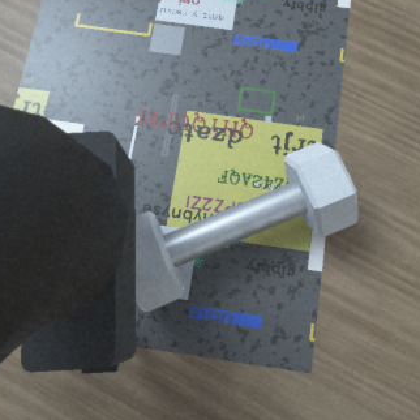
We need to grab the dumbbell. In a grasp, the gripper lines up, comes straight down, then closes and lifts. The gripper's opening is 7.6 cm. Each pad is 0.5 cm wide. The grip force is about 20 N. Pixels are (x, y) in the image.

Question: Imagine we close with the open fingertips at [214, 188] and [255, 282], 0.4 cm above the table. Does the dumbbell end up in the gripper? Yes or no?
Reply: Yes
